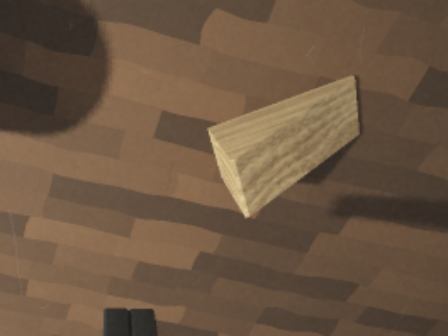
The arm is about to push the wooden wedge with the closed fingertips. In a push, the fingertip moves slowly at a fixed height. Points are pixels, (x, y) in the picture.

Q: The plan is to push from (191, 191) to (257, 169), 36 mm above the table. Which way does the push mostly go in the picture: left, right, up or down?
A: right

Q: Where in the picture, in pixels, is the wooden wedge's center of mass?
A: (272, 147)

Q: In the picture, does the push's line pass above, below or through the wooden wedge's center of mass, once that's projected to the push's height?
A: Through it

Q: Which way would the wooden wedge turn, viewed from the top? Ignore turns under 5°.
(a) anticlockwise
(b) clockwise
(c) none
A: c
